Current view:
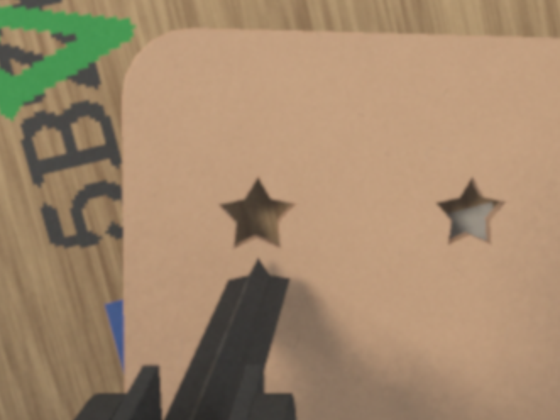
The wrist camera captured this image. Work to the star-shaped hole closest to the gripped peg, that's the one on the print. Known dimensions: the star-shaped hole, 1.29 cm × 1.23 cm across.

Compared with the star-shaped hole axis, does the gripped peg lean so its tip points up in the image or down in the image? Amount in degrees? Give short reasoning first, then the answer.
Tip at (259, 288)
30 mm back along its center line: (233, 361)
If it were straight, that would be at (278, 343)
The difference has a component of 17.1 px down in the image
At about 7.01 px/mm, that's 17.1 / 7.01 = 2.4 mm
Its rear end leans asin(2.4 / 30) = 5° that way, so its tip points up in the image
=> Up, 5°

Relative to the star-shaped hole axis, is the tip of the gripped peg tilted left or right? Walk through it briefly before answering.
Tip at (259, 288)
30 mm back along its center line: (233, 361)
If it were straight, that would be at (278, 343)
The difference has a component of 45.4 px left
At about 7.31 px/mm, that's 45.4 / 7.31 = 6.2 mm
Its rear end leans asin(6.2 / 30) = 12° that way, so its tip points right
=> Right

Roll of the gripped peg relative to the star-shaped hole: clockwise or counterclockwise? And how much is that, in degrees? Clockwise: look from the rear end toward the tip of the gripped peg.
Counterclockwise, 3°

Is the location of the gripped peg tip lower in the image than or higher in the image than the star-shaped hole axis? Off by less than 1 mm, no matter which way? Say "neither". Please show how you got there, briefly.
Tip at (259, 288), star-shaped hole at (257, 216)
Gap along the axis ≈ 5.9 mm
Pushed straight in, it lands at (256, 280)
Its miss has a component of 62.9 px down in the image
Scale that way ≈ 5.73 px/mm
Offset = 62.9 / 5.73 = 11.0 mm
=> Lower
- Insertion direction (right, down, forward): [-0.21, -0.14, 0.97]
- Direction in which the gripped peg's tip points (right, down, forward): [0.00, -0.23, 0.97]
